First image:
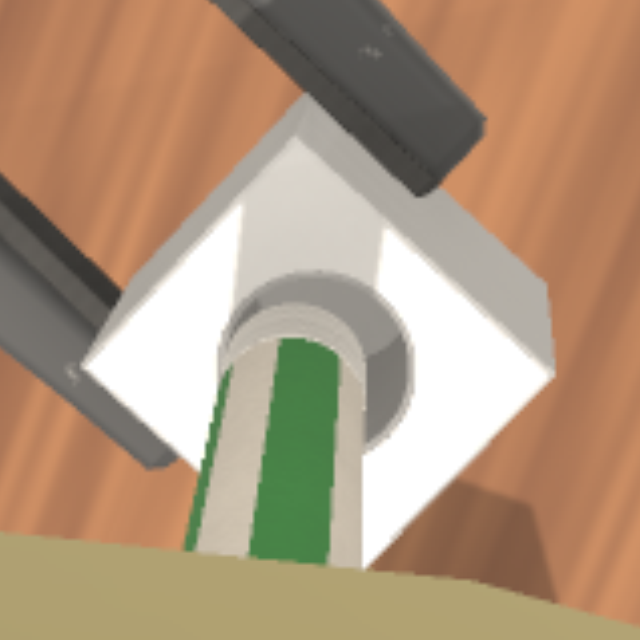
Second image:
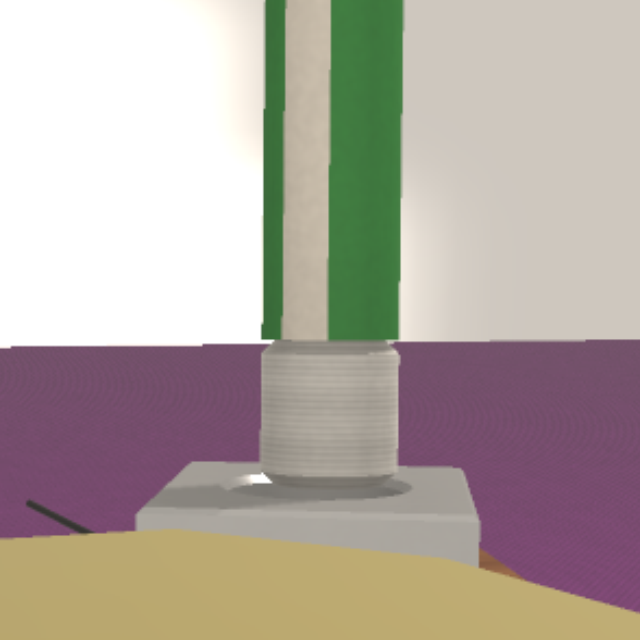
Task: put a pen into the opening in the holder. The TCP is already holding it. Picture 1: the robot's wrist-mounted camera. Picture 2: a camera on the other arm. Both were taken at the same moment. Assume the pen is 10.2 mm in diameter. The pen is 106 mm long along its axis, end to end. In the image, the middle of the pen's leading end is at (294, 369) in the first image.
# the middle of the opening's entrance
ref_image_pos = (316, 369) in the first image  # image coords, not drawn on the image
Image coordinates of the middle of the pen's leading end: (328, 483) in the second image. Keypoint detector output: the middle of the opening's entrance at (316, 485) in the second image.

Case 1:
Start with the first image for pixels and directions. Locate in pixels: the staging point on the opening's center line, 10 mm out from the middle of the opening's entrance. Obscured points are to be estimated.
(307, 404)
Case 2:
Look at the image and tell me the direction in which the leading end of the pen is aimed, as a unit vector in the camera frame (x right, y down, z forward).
[0.04, -0.21, 0.98]
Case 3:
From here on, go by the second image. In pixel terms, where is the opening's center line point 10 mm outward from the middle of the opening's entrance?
(318, 351)
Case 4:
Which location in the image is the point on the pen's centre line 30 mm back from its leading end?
(333, 75)
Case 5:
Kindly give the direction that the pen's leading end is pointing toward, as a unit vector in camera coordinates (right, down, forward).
[-0.01, 1.00, 0.03]
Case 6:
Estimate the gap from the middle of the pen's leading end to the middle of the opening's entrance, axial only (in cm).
0.03 cm
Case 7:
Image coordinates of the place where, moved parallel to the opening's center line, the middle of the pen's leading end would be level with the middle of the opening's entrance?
(328, 487)
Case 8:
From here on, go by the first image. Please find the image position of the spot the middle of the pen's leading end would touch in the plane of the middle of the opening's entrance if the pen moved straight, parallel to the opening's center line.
(295, 368)
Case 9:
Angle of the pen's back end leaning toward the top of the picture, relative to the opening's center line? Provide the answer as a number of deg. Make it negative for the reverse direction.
-1
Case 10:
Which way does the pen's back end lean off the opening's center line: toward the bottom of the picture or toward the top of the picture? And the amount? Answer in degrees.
down, 1 degree
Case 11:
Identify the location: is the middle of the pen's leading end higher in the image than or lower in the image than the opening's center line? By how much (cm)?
0.00 cm
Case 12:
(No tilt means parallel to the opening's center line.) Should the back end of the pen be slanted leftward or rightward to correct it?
It should be slanted leftward.
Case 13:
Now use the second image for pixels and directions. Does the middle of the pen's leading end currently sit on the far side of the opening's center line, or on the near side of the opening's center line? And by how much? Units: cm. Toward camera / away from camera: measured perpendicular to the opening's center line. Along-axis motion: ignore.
near side, 0.12 cm
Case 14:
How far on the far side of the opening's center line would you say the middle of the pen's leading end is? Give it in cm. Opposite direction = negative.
-0.12
